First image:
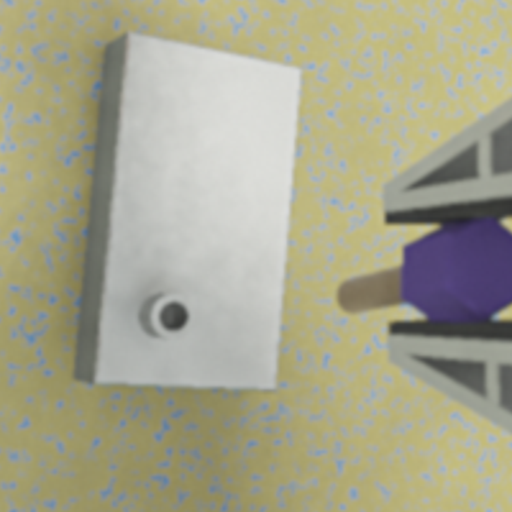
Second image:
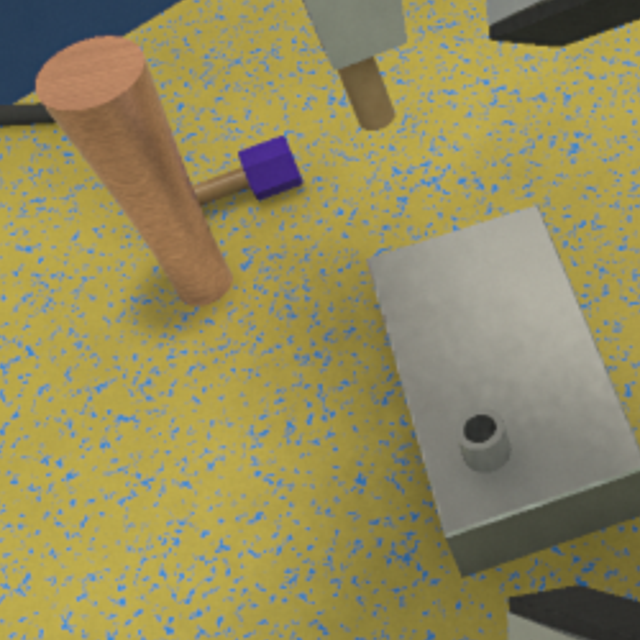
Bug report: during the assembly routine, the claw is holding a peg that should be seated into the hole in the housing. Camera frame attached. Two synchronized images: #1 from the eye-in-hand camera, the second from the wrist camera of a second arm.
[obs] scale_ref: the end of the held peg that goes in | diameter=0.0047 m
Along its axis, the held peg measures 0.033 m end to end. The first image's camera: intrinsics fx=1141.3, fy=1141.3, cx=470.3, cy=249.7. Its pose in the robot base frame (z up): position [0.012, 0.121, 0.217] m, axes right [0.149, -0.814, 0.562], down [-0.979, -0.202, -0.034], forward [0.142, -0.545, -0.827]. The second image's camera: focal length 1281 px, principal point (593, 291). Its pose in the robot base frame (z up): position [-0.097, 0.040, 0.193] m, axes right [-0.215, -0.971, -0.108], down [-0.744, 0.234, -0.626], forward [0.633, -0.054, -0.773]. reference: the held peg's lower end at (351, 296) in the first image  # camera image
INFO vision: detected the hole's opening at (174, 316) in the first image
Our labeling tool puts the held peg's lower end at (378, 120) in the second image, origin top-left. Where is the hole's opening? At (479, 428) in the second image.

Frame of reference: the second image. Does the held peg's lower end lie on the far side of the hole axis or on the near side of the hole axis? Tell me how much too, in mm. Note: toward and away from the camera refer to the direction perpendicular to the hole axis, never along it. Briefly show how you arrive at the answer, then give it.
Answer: The second image: tip at (378, 120), hole at (479, 428)
The first image: tip at (351, 296), hole at (174, 316)
Let g be the gap along the axis, d the offset away from the second image's camera, and s the offset to the right in the second image
s ≈ -0.2 mm
In the second image it looks 40.1 mm out along the axis: 0.57 g + 0.82 d = 40.1
In the first image it looks -3.5 mm across the axis (down is positive): -1.0 d + 0.03 s = -3.5
Solving: g = 65.3 mm, d = 3.5 mm
Answer: 3.5 mm to the far side

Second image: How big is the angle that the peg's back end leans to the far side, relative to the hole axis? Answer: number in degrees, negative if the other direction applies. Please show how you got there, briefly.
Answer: If it were straight, the peg would be seen about 49° from end-on
It's seen about 55° from end-on
Its back end leans 55 - 49 = 6° to the far side, so its tip points to the near side
Answer: 6

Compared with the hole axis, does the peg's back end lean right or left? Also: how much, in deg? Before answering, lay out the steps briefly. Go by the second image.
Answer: Tip at (378, 120)
10 mm back along its center line: (352, 55)
If it were straight, that would be at (357, 58)
The difference has a component of 4.2 px left
At about 8.54 px/mm, that's 4.2 / 8.54 = 0.5 mm
Its back end leans asin(0.5 / 10) = 3° that way, so its tip points right
Answer: 3° left
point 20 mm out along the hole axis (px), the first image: (217, 318)
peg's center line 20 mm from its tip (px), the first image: (428, 278)
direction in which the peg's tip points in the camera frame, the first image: [-0.52, 0.13, 0.84]
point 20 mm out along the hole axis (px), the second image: (456, 356)
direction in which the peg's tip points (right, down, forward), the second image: [0.18, 0.68, 0.71]
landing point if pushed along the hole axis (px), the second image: (473, 412)
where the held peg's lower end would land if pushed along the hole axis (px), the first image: (174, 296)

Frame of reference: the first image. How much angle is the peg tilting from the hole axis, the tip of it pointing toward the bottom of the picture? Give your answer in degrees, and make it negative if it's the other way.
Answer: 6

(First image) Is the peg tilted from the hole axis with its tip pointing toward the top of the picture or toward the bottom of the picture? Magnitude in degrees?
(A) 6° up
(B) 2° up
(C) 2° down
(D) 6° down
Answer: D
